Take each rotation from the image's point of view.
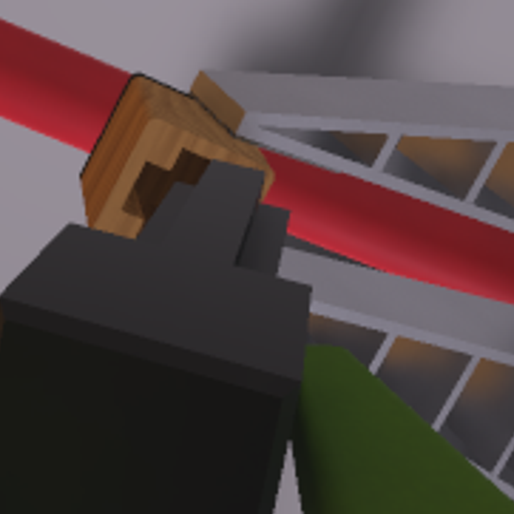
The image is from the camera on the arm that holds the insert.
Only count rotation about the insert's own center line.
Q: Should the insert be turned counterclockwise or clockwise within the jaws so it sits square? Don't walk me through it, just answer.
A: Counterclockwise
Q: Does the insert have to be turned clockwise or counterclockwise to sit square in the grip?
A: Counterclockwise
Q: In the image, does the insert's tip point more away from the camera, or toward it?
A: Away
